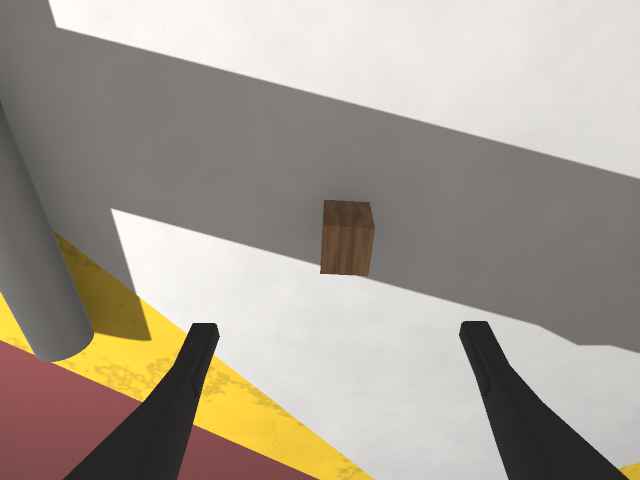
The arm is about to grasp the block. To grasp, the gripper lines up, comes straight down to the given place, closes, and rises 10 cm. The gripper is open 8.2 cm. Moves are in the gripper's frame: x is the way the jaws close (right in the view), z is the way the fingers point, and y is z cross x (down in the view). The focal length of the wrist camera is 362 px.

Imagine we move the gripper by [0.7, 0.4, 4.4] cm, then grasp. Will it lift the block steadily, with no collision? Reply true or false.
false
